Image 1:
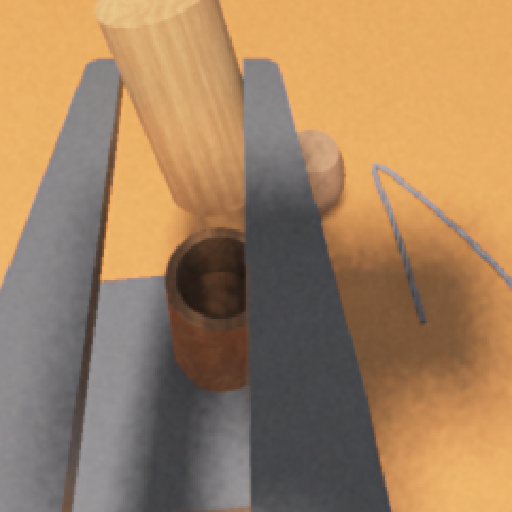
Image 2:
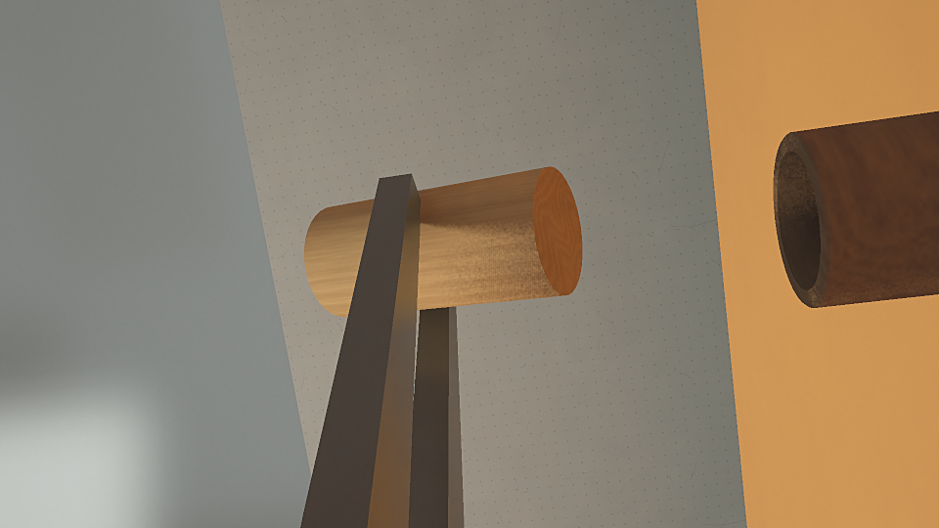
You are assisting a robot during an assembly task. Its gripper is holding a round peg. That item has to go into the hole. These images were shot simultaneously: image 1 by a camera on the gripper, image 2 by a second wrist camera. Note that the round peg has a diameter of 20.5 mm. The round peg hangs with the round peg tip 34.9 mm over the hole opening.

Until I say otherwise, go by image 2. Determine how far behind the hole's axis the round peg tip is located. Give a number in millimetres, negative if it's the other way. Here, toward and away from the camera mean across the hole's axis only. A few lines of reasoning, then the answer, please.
Image 2: tip at (559, 230), hole at (797, 220)
Image 1: tip at (219, 177), hole at (220, 276)
Let g be the gap along the axis, d the offset away from image 2's camera, and s the offset downward in image 2
s ≈ -3.1 mm
In image 2 it looks 34.3 mm out along the axis: 0.97 g + 0.26 d = 34.3
In image 1 it looks 0.3 mm across the axis (right is positive): -0.72 d - 0.69 s = 0.3
Solving: g = 34.7 mm, d = 2.6 mm
Answer: 2.6
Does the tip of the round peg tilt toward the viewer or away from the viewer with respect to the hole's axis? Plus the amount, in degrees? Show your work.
If it were straight, the round peg would be seen about 91° from end-on
It's seen about 111° from end-on
Its back end leans 111 - 91 = 20° away from the viewer, so its tip points toward the viewer
Answer: Toward, 20°
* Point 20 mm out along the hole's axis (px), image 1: (219, 232)
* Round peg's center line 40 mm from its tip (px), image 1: (158, 9)
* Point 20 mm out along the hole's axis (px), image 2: (659, 238)
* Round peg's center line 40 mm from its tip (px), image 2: (354, 259)
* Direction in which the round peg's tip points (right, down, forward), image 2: [0.88, -0.11, -0.47]
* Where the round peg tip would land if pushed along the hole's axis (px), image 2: (789, 200)
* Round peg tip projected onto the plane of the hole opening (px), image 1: (221, 260)
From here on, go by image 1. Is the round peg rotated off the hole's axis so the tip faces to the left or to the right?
Right
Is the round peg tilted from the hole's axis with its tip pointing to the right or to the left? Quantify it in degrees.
Right, 14°
